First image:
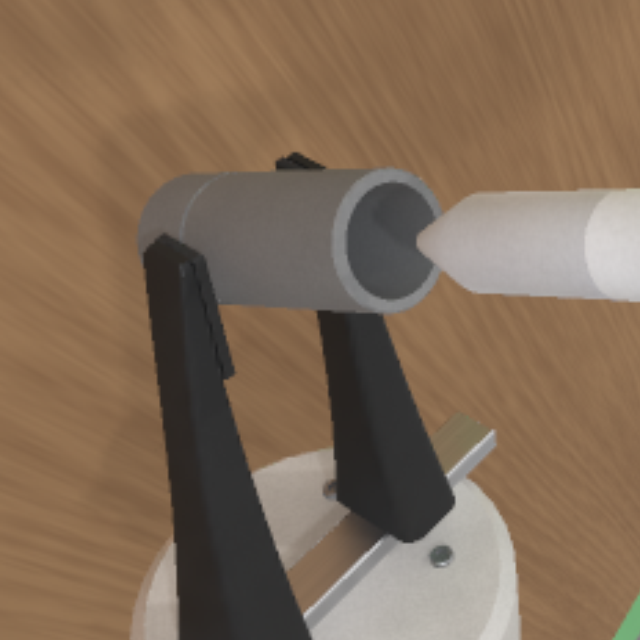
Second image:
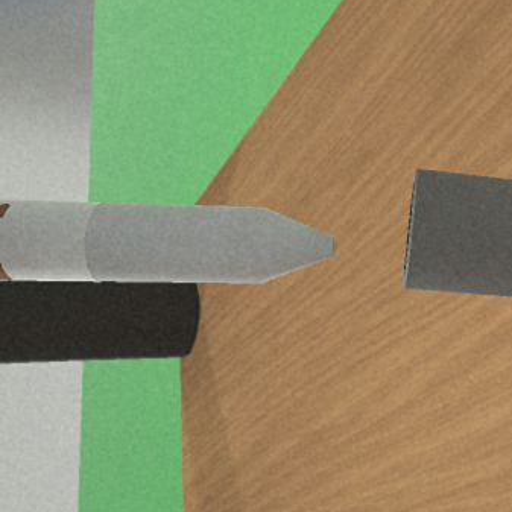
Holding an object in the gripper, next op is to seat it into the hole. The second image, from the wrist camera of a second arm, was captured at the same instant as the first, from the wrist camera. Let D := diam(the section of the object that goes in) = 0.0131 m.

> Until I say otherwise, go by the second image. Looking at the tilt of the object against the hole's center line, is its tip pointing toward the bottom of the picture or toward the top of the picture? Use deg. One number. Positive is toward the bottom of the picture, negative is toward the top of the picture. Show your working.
Tip at (333, 246)
50 mm back along its center line: (17, 239)
If it were straight, that would be at (11, 217)
The difference has a component of 22.2 px toward the bottom of the picture
At about 6.19 px/mm, that's 22.2 / 6.19 = 3.6 mm
Its back end leans asin(3.6 / 50) = 4° that way, so its tip points toward the top of the picture
So: -4

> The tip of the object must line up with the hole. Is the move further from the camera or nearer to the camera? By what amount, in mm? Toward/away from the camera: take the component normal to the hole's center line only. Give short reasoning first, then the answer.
The second image: tip at (333, 246), hole at (409, 228)
The first image: tip at (426, 241), hole at (393, 241)
Let g be the gap along the axis, d the offset away from the second image's camera, and s the offset downward in the second image
s ≈ 4.5 mm
In the second image it looks 12.6 mm out along the axis: 1.0 g + 0.02 d = 12.6
In the first image it looks 0.0 mm across the axis (down is positive): -0.84 d + 0.54 s = 0.0
Solving: g = 12.5 mm, d = 2.9 mm
So: 2.9 mm nearer

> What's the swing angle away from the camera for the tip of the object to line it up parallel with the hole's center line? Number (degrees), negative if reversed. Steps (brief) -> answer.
If it were straight, the object would be seen about 94° from end-on
It's seen about 97° from end-on
Its back end leans 97 - 94 = 3° further from the camera, so its tip points nearer to the camera
So: 3

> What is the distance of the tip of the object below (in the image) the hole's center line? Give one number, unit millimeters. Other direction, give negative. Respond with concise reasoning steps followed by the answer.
Tip at (333, 246), hole at (409, 228)
Gap along the axis ≈ 12.5 mm
Pushed straight in, it lands at (406, 253)
Its miss has a component of 25.6 px toward the bottom of the picture
Scale that way ≈ 5.66 px/mm
Offset = 25.6 / 5.66 = 4.5 mm
So: 4.5

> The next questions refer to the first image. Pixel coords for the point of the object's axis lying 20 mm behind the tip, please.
(526, 243)

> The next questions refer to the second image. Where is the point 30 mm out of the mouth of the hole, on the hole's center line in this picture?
(226, 210)

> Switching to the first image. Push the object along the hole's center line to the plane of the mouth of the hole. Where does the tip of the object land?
(364, 240)
